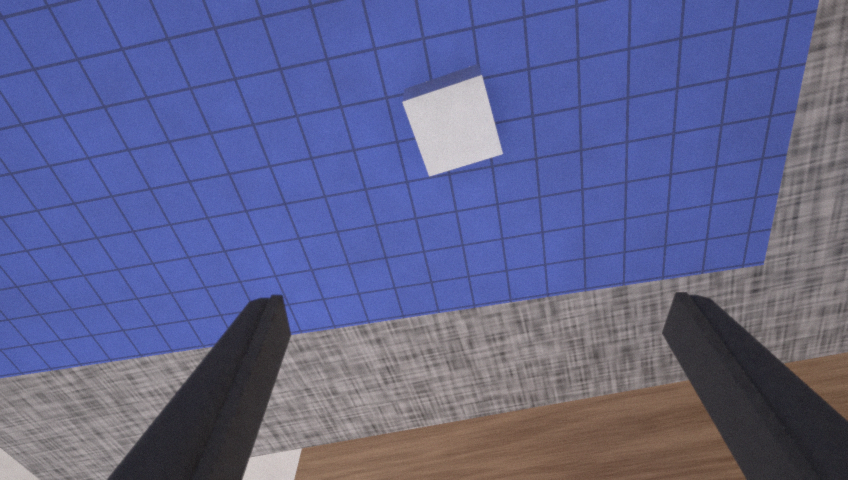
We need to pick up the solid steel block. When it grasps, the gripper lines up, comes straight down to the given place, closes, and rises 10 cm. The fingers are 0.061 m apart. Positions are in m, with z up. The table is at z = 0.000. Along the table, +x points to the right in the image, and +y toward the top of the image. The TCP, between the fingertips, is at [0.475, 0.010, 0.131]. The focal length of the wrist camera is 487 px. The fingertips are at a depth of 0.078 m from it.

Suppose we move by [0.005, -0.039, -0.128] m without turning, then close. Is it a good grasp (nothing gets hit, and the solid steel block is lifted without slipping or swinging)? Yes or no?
No
